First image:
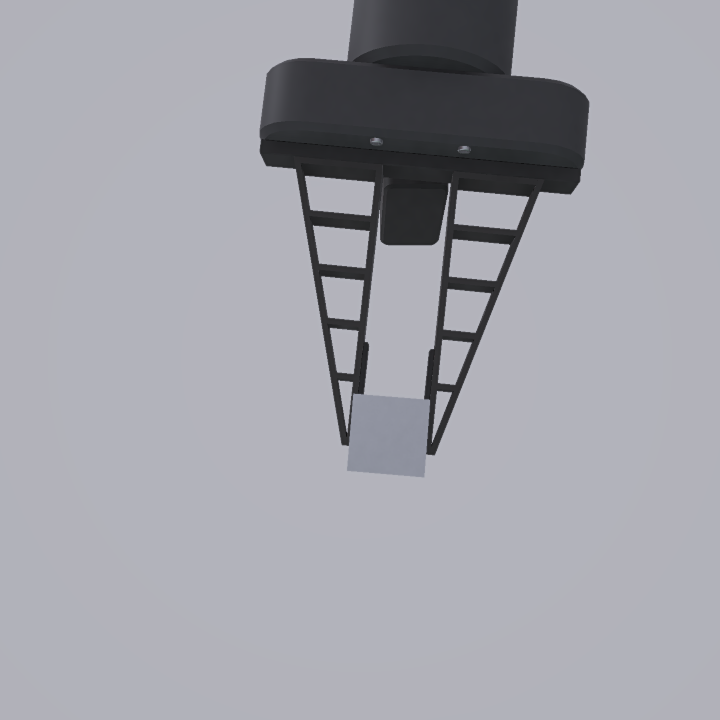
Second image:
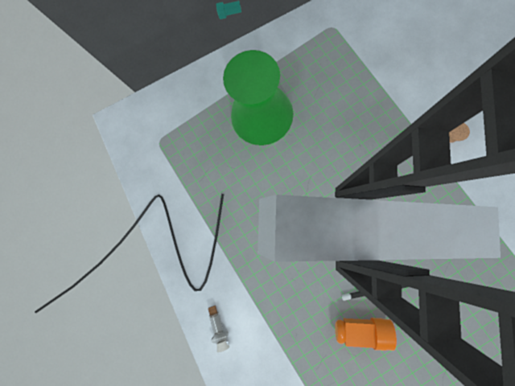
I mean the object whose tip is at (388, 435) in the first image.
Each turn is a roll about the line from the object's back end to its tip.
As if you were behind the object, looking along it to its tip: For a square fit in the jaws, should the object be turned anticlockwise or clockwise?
anticlockwise
